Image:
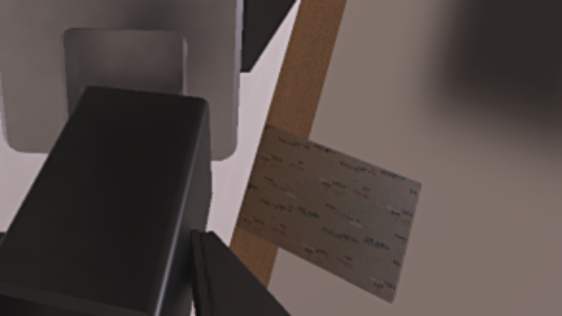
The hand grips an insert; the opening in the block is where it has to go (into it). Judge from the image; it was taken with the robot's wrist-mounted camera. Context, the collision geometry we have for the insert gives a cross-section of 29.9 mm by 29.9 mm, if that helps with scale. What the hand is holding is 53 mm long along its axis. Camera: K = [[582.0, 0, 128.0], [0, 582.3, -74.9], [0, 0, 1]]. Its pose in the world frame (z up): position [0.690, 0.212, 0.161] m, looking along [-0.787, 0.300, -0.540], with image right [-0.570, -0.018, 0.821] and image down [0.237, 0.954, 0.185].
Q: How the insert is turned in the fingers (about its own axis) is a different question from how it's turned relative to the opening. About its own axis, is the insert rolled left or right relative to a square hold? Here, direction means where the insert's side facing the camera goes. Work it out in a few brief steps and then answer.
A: Across its tip, its midline runs from [95, 132] to [206, 147]
Square in the fingers, that would run from [95, 129] to [206, 150]
So it's rolled about 4° left
Answer: Left
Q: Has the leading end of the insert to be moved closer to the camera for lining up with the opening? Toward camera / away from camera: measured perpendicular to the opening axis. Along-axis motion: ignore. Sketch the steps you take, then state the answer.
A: Tip at [149, 139], opening at [123, 85]
Gap along the axis ≈ 20.1 mm
Pushed straight in, it lands at [153, 92]
Its miss has a component of 2.5 px farther from the camera
Scale that way ≈ 3.17 px/mm
Offset = 2.5 / 3.17 = 0.8 mm
Answer: Yes
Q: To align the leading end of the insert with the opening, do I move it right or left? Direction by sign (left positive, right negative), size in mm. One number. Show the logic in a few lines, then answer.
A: Tip at [149, 139], opening at [123, 85]
Gap along the axis ≈ 20.1 mm
Pushed straight in, it lands at [153, 92]
Its miss has a component of 30.6 px right
Scale that way ≈ 3.66 px/mm
Offset = 30.6 / 3.66 = 8.4 mm
Answer: +8.4
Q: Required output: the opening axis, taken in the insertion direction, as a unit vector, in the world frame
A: [-0.87, 0.00, -0.49]
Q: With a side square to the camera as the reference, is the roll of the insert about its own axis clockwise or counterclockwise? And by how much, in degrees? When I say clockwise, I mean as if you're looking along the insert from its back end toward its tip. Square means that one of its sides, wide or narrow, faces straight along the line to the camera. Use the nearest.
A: Counterclockwise, 19 degrees
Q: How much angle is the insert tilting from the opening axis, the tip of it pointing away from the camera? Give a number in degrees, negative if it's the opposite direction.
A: -6
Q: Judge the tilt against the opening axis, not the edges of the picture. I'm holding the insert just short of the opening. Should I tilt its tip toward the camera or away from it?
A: Away from the camera.
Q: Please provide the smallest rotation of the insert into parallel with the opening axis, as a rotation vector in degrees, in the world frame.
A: [2, -10, -4]
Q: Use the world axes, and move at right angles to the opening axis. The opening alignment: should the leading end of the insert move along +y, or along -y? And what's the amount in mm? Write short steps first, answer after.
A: Move right ≈ -8.3 mm, along [-0.49, 0.09, 0.87]
Move farther from the camera ≈ -0.8 mm, along [0.04, 1.00, -0.08]
y: -8.3 × 0.09 + -0.8 × 1.0 = -1.5 mm
Answer: -y, 1.5 mm
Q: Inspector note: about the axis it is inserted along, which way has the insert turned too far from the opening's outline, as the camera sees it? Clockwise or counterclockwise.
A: counterclockwise
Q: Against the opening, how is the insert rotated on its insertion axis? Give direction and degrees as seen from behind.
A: Anticlockwise 3°
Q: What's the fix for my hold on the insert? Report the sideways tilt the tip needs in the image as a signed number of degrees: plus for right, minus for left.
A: -10°
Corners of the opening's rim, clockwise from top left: [62, 30], [183, 33], [183, 138], [68, 133]
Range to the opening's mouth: 16.5 cm
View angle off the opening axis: 33 degrees
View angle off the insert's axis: 44 degrees
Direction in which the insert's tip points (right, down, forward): [0.27, -0.36, 0.89]
